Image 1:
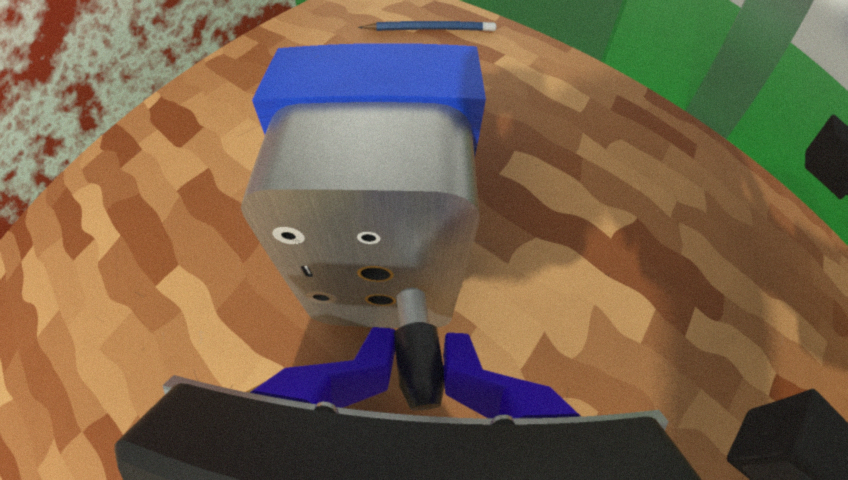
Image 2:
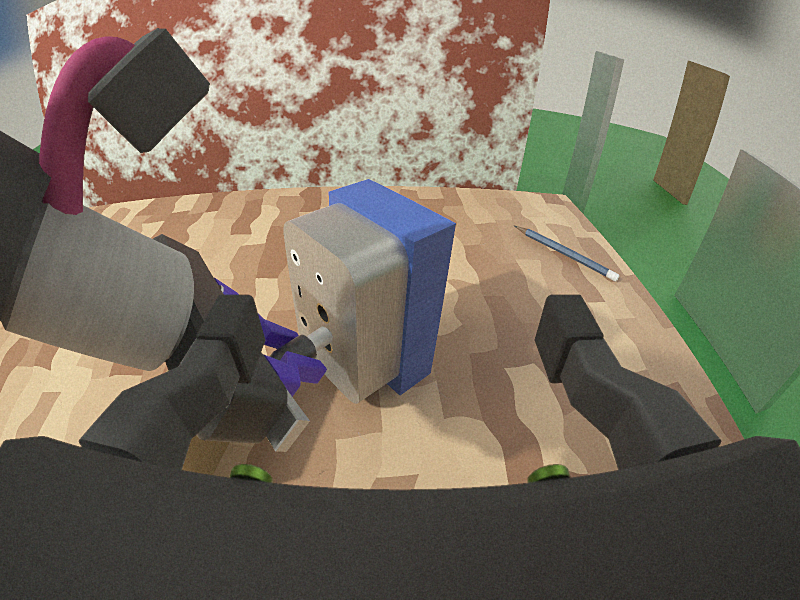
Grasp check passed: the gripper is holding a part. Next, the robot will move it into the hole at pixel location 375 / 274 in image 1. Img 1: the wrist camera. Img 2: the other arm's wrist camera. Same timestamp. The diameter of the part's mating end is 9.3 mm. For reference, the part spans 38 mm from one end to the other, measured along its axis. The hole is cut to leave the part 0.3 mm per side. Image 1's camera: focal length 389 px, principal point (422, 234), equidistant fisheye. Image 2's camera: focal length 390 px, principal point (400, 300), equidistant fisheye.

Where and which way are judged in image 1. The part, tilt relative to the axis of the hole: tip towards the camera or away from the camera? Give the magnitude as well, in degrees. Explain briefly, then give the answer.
Tip at (410, 292)
30 mm back along its center line: (422, 381)
If it were straight, that would be at (407, 383)
The difference has a component of 1.6 px towards the camera
At about 0.58 px/mm, that's 1.6 / 0.58 = 2.8 mm
Its tail end leans asin(2.8 / 30) = 5° that way, so its tip points away from the camera
Answer: 5 degrees away
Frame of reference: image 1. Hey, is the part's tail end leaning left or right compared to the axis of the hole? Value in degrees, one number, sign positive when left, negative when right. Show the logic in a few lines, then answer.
Tip at (410, 292)
30 mm back along its center line: (422, 381)
If it were straight, that would be at (407, 383)
The difference has a component of 13.8 px right
At about 3.37 px/mm, that's 13.8 / 3.37 = 4.1 mm
Its tail end leans asin(4.1 / 30) = 8° that way, so its tip points left
Answer: -8
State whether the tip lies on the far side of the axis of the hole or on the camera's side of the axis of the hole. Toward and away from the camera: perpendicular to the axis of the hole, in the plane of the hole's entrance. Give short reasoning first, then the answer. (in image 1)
Image 1: tip at (410, 292), hole at (375, 274)
Image 2: tip at (328, 333), hole at (322, 313)
Let g be the gap along the axis, d the offset away from image 1's camera, and s the offset to the right in image 1
s ≈ 11.7 mm
In image 1 it looks 5.1 mm out along the axis: 0.91 g + 0.42 d - 0.02 s = 5.1
In image 2 it looks 10.2 mm across the axis (down is positive): 0.64 d + 0.77 s = 10.2
Solving: g = 5.0 mm, d = 1.9 mm
Answer: Far side
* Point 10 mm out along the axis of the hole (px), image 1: (373, 302)
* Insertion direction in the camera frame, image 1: [0.01, -0.86, 0.52]
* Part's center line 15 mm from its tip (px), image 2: (305, 347)
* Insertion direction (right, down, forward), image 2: [0.73, -0.41, 0.54]
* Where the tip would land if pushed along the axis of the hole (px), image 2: (335, 329)
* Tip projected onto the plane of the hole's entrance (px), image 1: (410, 278)
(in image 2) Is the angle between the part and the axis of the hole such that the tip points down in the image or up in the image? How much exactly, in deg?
3 degrees up
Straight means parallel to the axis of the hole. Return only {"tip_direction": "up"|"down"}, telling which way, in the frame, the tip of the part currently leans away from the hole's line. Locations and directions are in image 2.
{"tip_direction": "up"}
